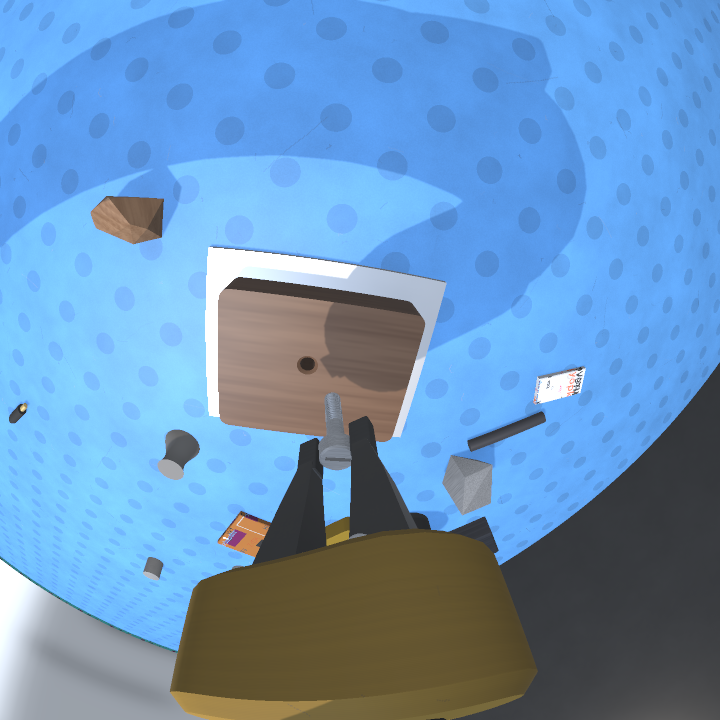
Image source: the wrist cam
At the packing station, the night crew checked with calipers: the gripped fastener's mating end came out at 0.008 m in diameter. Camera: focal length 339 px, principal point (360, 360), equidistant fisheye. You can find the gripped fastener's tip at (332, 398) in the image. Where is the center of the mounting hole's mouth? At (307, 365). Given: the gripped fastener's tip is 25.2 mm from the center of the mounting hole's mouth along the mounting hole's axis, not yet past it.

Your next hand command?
Swing the gripped fastener's rear end 2° left and 4° toward the camera, pivoting on its leading end. Move the gripped fastener 14 mm left and 4 mm toward the camera. Then slide it straight in.
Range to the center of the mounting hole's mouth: 18.7 cm
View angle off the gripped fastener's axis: 38°
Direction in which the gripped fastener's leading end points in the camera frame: [-0.12, -0.52, 0.85]
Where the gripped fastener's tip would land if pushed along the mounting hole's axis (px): (331, 373)
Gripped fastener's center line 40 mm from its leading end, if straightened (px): (334, 454)
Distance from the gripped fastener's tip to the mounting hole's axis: 14 mm
